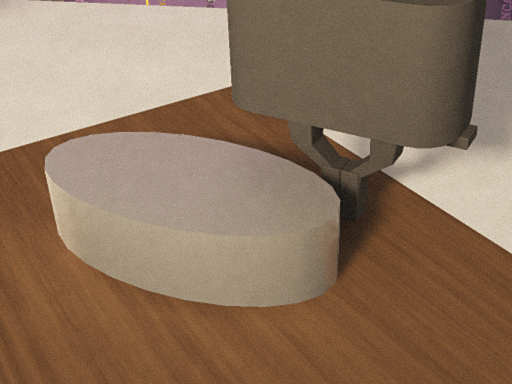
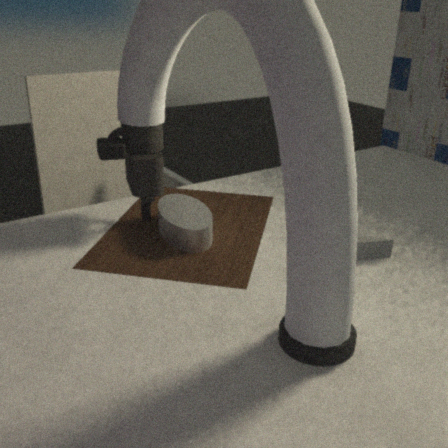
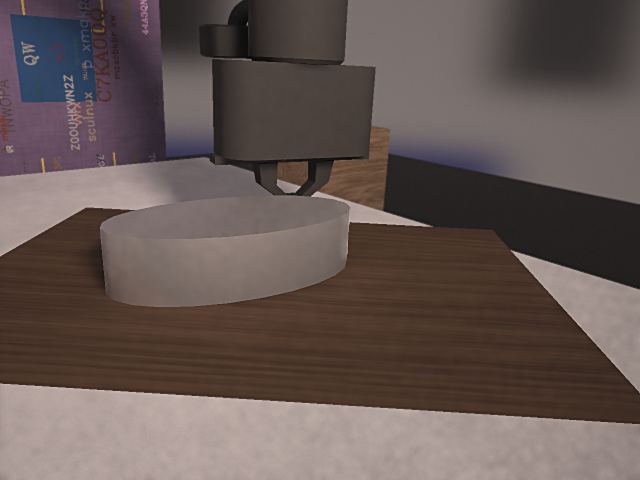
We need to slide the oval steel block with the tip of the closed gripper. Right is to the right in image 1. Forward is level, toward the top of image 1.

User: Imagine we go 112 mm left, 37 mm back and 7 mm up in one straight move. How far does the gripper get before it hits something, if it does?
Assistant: About 15 mm
